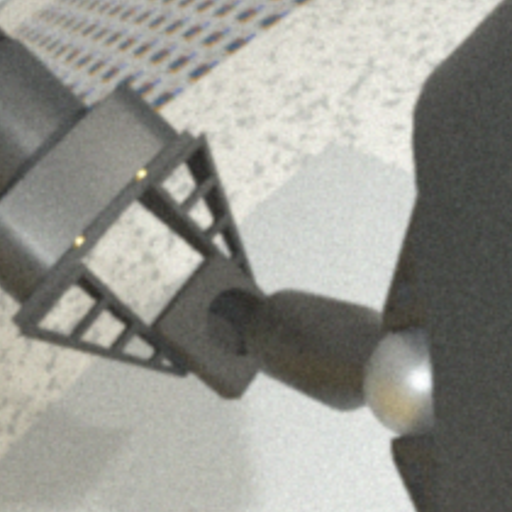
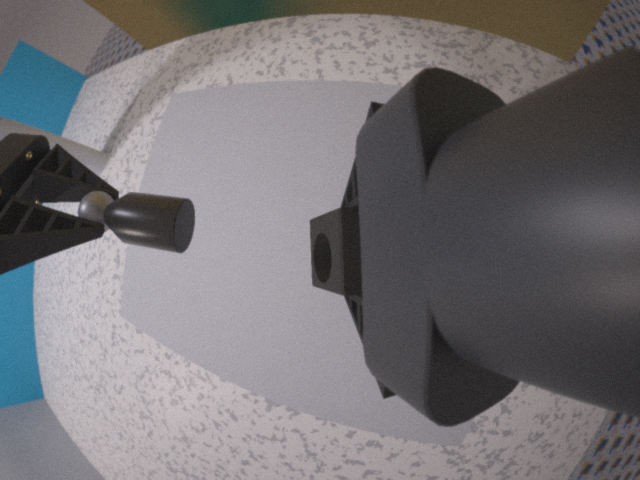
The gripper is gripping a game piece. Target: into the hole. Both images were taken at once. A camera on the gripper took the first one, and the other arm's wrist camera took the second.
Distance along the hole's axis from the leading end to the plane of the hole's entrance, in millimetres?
67.3 mm
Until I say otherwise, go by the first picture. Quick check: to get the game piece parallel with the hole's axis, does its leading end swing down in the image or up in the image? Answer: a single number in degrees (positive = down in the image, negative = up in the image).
17
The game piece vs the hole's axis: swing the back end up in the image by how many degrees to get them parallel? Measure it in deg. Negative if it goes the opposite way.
17
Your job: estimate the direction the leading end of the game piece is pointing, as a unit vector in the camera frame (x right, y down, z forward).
[-0.55, -0.19, 0.82]
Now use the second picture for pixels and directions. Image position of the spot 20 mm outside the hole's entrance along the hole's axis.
(283, 259)
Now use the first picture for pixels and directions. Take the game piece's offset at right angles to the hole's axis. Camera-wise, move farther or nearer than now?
Farther
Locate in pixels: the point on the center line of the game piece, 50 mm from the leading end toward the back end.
(399, 375)
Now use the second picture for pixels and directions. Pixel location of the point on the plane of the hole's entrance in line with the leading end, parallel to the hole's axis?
(321, 224)
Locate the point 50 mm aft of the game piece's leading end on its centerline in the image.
(105, 214)
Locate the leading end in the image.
(185, 226)
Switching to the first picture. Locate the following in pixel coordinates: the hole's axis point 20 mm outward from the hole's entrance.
(259, 314)
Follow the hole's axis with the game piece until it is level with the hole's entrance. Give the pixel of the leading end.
(209, 353)
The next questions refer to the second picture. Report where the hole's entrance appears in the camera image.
(321, 257)
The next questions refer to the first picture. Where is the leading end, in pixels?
(286, 334)
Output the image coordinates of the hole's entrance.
(238, 321)
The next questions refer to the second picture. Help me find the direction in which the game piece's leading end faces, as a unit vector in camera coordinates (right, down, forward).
[0.98, 0.14, 0.11]
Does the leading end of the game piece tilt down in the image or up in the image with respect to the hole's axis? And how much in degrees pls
down, 9°
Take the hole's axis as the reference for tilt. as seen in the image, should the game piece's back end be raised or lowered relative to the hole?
it should be lowered.
